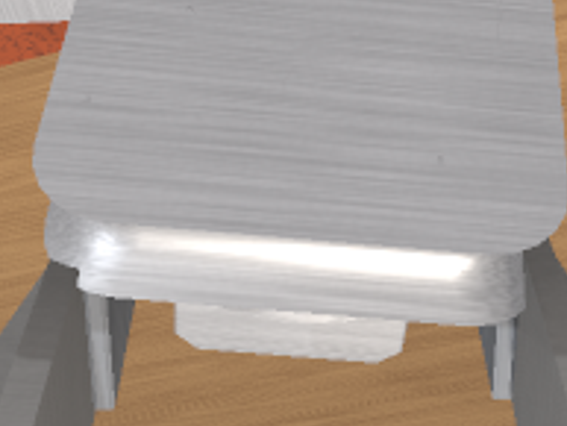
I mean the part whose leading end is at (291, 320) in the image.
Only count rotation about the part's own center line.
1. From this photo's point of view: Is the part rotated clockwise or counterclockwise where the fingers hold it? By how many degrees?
4.7° clockwise
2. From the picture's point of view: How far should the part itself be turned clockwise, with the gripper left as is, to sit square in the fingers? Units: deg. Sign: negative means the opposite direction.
-4.7
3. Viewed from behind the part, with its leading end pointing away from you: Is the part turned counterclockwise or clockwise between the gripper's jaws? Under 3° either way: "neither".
Clockwise
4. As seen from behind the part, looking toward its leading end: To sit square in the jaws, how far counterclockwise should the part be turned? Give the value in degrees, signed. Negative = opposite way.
4.7
